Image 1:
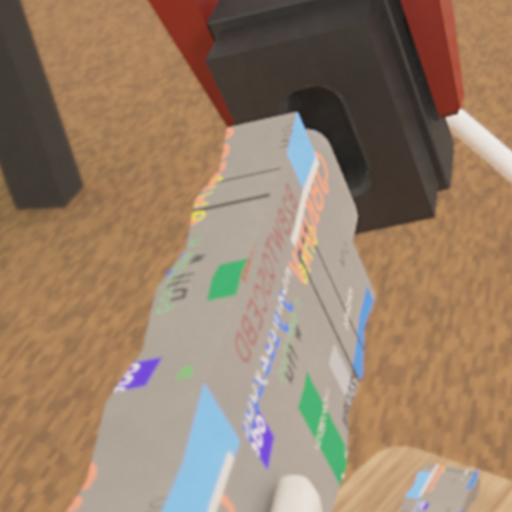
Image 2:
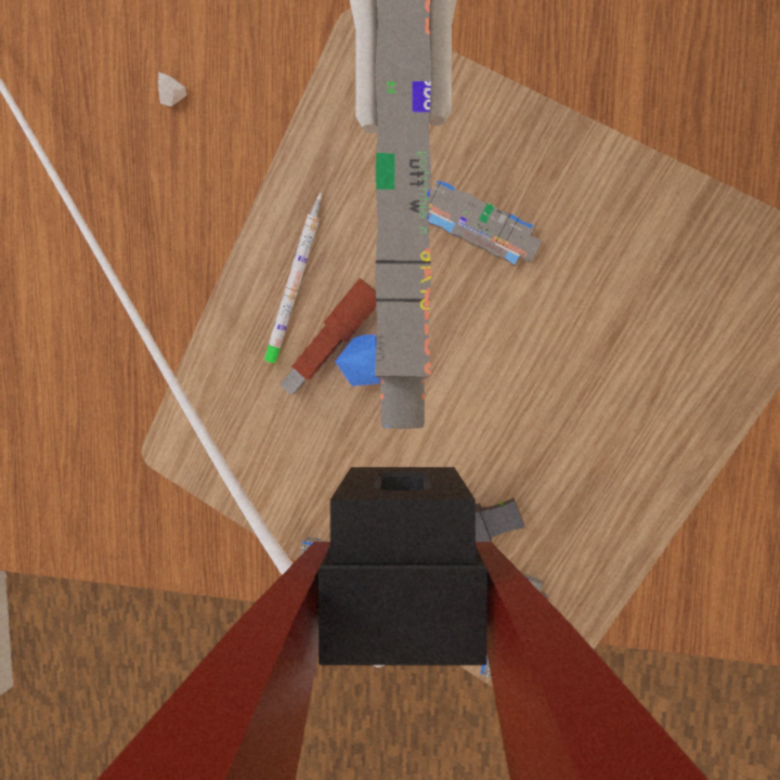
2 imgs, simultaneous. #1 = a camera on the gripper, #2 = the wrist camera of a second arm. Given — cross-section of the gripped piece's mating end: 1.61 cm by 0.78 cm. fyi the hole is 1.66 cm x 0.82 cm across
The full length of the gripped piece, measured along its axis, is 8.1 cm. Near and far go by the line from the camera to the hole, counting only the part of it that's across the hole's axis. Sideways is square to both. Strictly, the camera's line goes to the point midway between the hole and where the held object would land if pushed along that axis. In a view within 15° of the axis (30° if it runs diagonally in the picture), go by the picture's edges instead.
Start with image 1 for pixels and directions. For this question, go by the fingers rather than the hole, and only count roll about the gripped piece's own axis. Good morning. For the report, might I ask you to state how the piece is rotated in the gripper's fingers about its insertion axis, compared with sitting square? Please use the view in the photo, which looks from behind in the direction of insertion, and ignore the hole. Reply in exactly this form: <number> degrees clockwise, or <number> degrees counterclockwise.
13 degrees counterclockwise
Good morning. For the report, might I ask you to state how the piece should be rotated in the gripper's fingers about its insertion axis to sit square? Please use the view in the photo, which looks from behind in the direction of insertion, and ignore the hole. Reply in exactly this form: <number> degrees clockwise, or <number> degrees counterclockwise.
13 degrees clockwise
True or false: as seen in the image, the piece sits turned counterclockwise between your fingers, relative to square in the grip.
True
